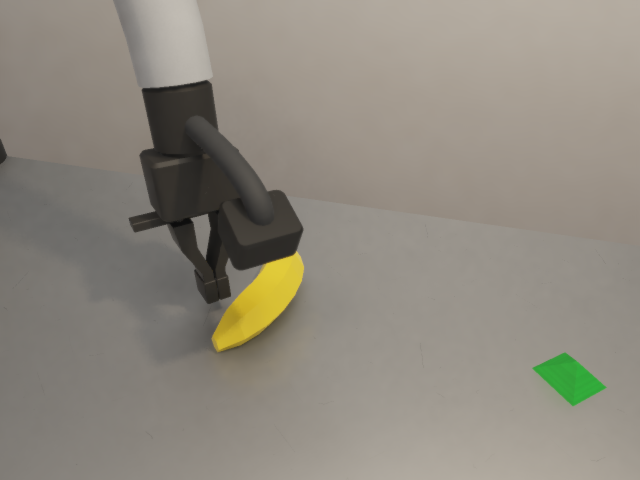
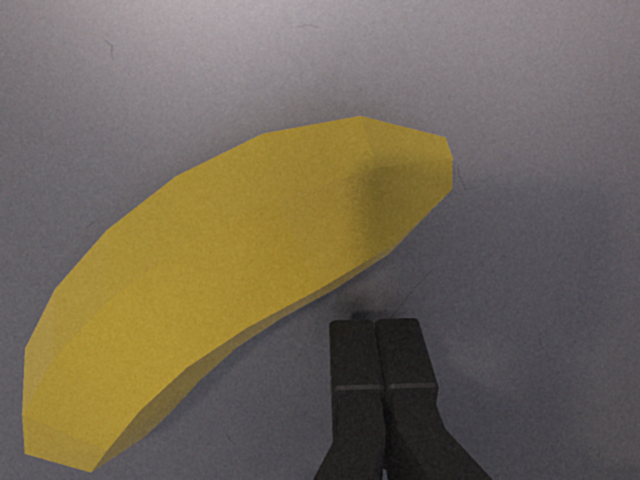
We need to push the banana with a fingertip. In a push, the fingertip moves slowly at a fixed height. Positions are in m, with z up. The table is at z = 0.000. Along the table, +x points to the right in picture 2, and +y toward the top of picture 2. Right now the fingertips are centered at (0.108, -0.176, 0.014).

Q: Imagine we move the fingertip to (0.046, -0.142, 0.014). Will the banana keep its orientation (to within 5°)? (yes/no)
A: no
